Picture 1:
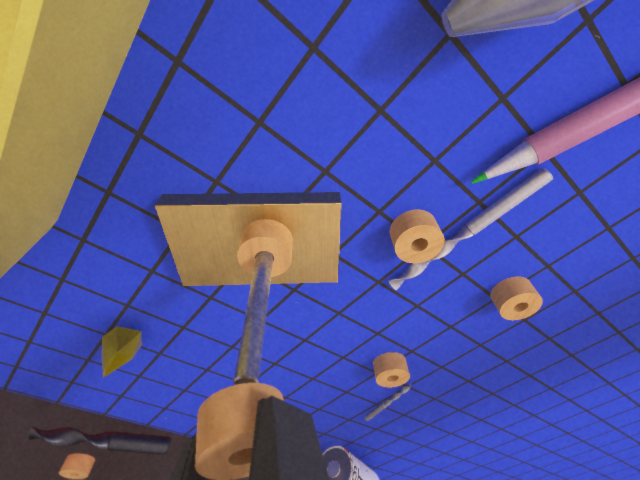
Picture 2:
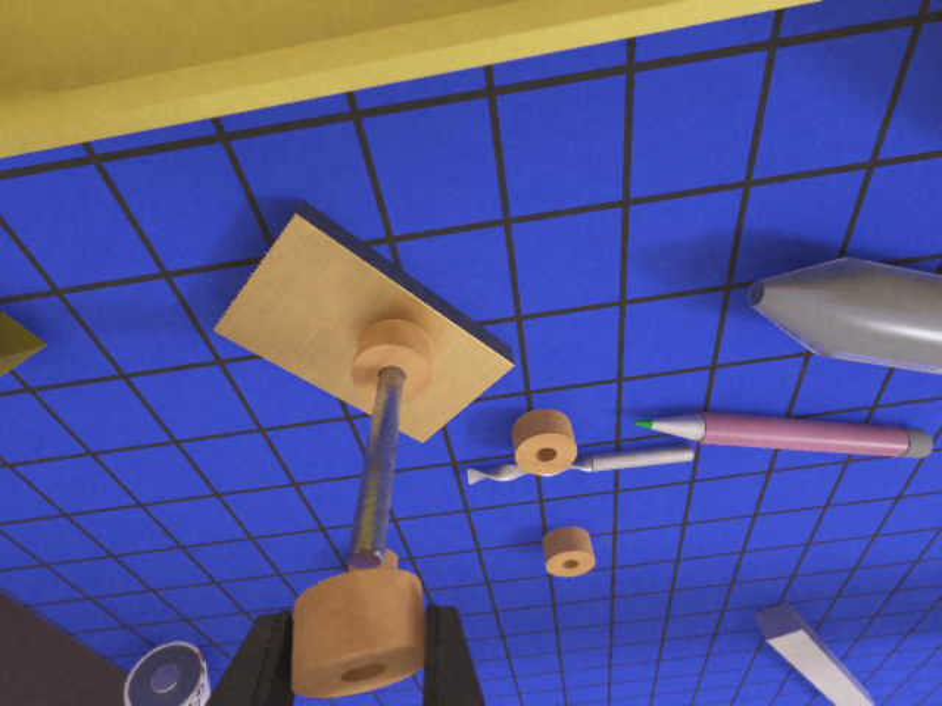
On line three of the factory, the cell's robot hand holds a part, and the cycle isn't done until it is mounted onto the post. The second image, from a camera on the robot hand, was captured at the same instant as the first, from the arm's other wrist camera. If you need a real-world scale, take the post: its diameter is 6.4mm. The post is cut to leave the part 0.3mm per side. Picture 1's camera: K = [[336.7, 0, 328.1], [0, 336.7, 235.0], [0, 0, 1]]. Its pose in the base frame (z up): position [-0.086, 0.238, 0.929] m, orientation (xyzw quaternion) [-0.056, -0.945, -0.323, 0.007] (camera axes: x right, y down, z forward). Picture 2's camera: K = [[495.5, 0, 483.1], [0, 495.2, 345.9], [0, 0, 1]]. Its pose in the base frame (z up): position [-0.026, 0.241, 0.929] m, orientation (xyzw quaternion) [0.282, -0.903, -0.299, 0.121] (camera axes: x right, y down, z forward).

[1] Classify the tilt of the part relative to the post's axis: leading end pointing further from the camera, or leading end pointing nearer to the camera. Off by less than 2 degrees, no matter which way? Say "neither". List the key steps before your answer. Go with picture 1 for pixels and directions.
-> If it were straight, the part would be seen about 65° from end-on
It's seen about 60° from end-on
Its rear end leans 65 - 60 = 5° nearer to the camera, so its leading end points further from the camera
Final answer: further
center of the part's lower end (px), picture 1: [241, 407]
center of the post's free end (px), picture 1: [245, 383]
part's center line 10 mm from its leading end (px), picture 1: [244, 451]
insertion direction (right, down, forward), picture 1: [-0.05, -0.61, 0.79]
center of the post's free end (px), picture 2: [364, 561]
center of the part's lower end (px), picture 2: [359, 595]
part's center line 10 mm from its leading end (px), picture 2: [363, 664]
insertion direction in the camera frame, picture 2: [-0.05, -0.61, 0.79]
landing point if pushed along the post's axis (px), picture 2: [364, 560]
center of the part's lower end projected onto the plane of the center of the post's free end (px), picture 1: [245, 383]
